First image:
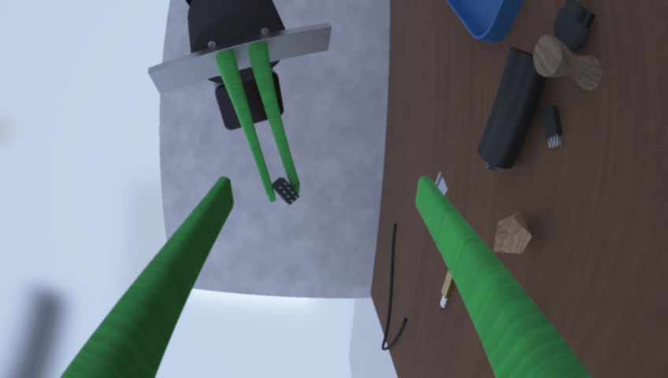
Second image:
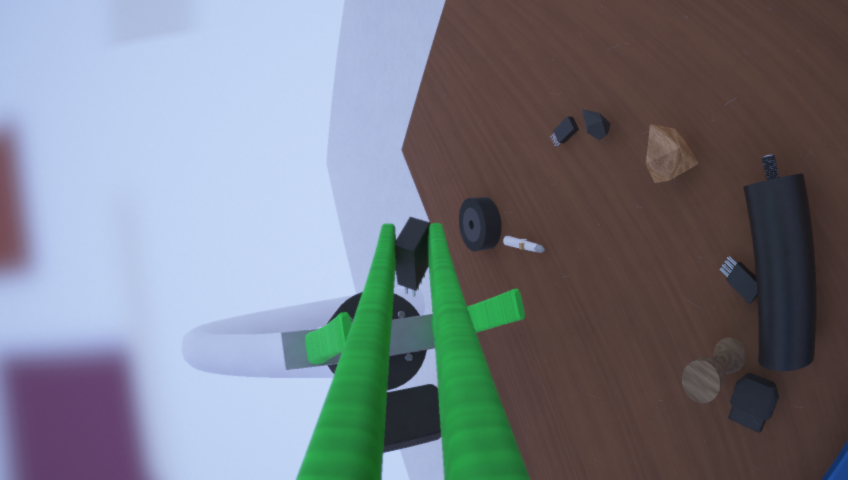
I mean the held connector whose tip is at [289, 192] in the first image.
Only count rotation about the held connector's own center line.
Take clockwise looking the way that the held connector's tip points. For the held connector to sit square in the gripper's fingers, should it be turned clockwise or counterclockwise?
Counterclockwise

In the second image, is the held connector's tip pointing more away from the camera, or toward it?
Away

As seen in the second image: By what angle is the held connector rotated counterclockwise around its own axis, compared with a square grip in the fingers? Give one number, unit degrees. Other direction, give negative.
-23.9

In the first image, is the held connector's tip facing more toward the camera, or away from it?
Toward

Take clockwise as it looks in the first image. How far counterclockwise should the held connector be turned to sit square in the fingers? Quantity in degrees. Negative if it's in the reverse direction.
-23.9

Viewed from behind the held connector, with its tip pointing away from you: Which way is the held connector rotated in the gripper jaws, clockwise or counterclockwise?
Clockwise
